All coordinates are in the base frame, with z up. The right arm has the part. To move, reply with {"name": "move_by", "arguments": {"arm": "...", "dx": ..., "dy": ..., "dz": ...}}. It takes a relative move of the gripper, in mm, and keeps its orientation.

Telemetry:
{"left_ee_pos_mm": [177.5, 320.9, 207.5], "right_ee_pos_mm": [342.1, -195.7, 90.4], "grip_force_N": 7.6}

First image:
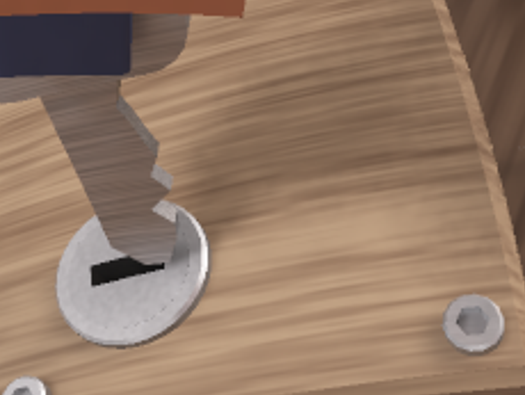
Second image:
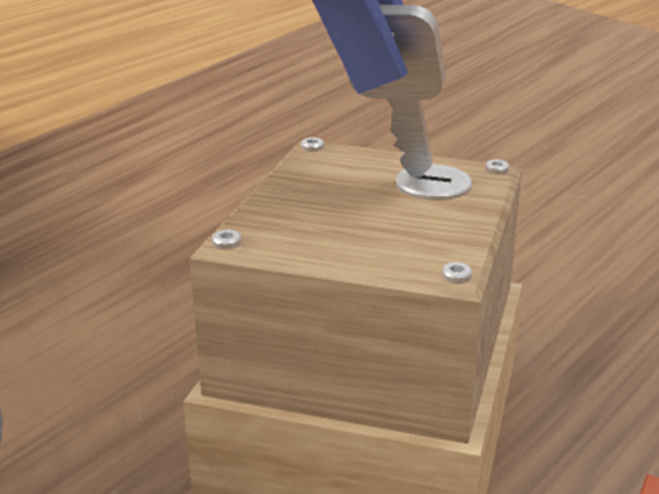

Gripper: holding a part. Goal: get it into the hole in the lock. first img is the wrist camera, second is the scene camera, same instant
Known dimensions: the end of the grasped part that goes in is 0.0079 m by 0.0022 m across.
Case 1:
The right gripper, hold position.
{"name": "move_by", "arguments": {"arm": "right", "dx": 0.0, "dy": 0.0, "dz": 0.0}}
